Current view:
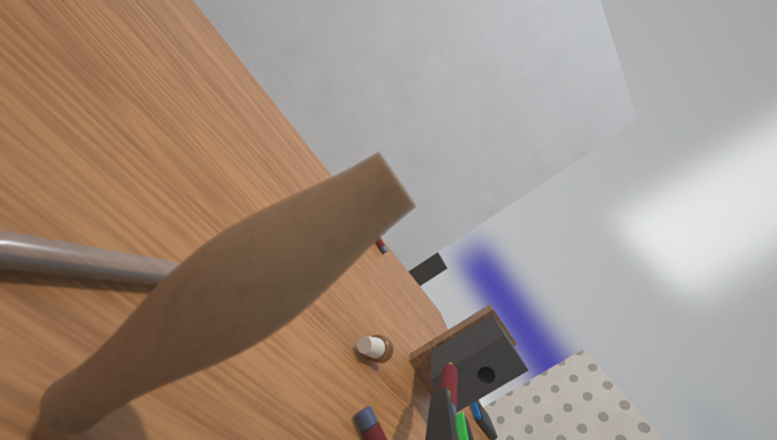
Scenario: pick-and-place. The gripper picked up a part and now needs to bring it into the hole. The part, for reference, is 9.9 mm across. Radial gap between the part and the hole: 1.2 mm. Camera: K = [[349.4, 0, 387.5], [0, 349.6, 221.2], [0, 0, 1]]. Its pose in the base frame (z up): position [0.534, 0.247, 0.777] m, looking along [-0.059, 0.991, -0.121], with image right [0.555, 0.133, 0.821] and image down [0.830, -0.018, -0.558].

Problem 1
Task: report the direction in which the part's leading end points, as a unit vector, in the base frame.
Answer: [0.14, 0.99, -0.01]

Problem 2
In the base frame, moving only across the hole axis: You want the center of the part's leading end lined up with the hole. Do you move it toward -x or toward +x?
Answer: +x

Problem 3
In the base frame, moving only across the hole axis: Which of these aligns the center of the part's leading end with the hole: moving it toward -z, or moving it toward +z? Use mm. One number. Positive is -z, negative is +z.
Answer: -15.7

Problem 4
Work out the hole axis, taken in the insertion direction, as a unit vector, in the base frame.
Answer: [0.00, 1.00, 0.00]

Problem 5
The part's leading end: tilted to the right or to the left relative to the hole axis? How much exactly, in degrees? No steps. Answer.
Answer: 3 degrees right

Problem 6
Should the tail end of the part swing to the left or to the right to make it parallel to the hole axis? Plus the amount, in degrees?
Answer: 3 degrees right

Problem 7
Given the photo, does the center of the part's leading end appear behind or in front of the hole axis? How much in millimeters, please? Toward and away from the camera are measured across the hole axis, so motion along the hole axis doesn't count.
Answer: 12.8 mm in front

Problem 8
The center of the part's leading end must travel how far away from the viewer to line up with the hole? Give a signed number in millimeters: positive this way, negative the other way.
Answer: +12.8

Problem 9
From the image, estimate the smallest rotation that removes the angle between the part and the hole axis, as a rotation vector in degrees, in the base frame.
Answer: [0, 0, 8]

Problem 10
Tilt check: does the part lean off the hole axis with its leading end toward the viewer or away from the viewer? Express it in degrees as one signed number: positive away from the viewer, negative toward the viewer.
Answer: +8

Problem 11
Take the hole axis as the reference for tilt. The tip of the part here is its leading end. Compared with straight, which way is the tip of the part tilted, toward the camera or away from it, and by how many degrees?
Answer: Away from the camera, 8°

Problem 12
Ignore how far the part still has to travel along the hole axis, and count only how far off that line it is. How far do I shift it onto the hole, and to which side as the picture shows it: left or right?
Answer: 22.0 mm to the right

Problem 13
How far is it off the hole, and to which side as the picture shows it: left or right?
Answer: 22.0 mm to the left
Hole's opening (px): [486, 375]
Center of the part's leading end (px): [450, 362]
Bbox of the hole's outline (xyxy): [477, 366, 495, 384]
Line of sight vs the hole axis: 25 degrees
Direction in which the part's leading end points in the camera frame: [0.20, 0.11, 0.97]
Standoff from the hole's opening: 0.2 mm
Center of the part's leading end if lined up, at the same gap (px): [486, 375]
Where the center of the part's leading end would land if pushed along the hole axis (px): [450, 362]
